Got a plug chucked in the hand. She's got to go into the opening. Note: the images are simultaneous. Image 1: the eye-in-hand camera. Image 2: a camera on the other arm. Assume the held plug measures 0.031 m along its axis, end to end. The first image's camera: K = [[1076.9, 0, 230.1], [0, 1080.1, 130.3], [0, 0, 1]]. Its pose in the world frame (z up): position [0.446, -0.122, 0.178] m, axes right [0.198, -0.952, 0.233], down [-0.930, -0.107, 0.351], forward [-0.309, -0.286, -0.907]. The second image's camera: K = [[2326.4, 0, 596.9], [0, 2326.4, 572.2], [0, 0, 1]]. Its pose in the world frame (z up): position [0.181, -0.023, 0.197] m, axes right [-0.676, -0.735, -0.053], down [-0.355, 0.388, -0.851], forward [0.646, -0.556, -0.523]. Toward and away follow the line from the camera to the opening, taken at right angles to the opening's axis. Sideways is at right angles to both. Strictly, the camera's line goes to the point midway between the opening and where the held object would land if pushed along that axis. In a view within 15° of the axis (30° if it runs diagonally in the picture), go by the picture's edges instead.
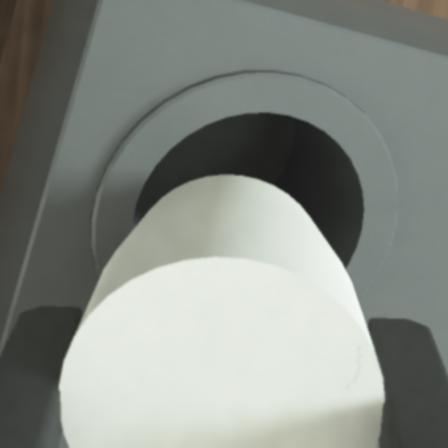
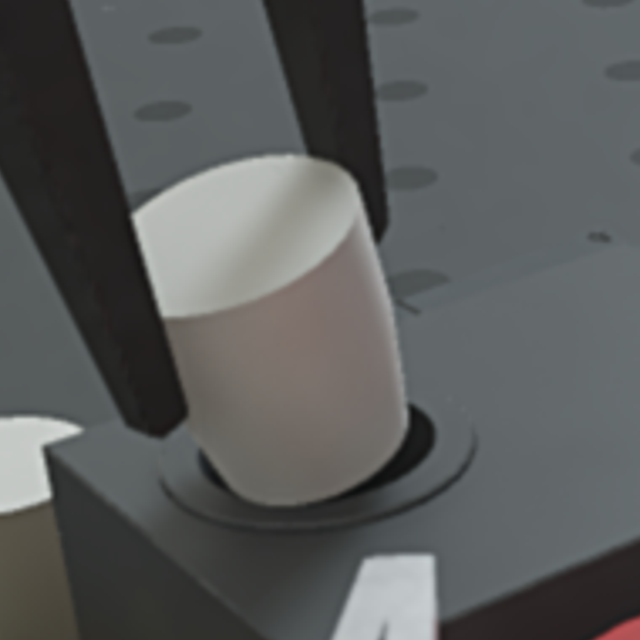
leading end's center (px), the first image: [227, 265]
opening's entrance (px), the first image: [250, 225]
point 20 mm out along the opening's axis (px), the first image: [297, 307]
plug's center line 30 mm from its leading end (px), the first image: [221, 402]
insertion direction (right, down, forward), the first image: [-0.23, -0.35, 0.91]
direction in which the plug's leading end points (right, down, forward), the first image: [0.02, -0.31, 0.95]
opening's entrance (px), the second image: [317, 444]
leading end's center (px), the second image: [315, 441]
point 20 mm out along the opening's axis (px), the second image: [297, 295]
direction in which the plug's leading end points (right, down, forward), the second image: [0.24, 0.73, 0.65]
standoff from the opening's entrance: 3.1 mm
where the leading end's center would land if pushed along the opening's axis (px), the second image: [318, 463]
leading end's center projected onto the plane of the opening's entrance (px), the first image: [221, 253]
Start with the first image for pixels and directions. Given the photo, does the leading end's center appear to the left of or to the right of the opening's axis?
left
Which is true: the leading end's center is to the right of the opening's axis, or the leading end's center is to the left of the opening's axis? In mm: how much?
left, 4.8 mm
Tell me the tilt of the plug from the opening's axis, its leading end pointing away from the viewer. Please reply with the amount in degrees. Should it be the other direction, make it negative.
9.0
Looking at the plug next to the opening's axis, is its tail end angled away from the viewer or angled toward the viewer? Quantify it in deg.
toward, 9.0°
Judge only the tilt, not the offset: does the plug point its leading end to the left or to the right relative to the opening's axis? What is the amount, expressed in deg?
right, 11.6°
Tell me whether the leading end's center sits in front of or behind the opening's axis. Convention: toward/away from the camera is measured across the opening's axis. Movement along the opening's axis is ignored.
behind
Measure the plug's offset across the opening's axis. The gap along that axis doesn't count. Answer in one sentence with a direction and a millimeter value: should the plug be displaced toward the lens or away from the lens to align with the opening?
It should be displaced 1.5 mm toward the lens.
